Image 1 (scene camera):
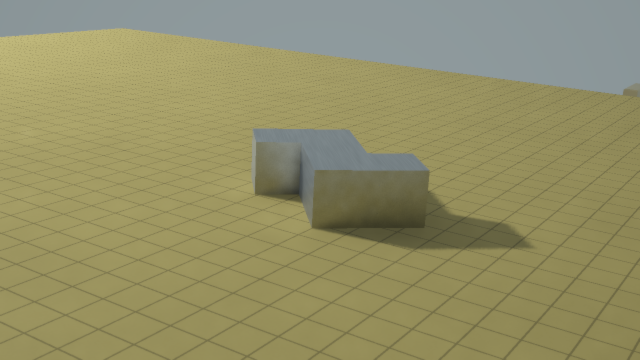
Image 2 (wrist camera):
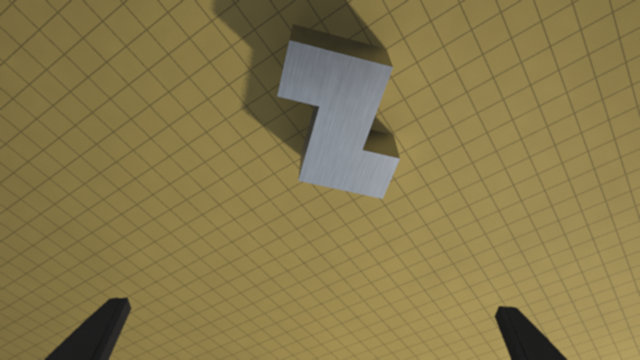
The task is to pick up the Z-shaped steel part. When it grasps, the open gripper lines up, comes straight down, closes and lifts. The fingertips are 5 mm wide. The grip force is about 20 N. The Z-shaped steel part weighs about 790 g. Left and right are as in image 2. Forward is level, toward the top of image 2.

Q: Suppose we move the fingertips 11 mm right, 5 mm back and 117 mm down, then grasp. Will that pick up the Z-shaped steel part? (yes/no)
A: no

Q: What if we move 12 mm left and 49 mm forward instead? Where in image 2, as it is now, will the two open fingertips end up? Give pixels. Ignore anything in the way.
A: [24, 164] and [496, 176]

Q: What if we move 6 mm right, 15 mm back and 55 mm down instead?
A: [201, 220] and [459, 226]

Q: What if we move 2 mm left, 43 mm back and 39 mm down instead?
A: [185, 293] and [439, 299]

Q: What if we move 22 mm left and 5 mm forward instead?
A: [52, 291] and [426, 299]

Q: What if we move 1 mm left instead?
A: [126, 302] and [492, 310]

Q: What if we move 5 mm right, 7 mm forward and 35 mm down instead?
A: [174, 208] and [481, 216]

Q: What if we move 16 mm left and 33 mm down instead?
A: [118, 228] and [421, 235]
